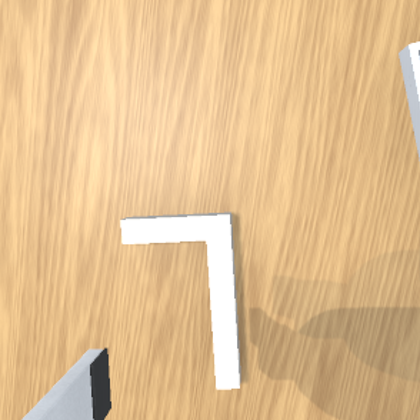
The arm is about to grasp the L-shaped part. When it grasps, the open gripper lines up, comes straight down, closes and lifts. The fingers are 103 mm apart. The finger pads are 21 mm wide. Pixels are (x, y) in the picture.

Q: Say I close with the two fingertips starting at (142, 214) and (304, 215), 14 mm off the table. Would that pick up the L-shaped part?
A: No.
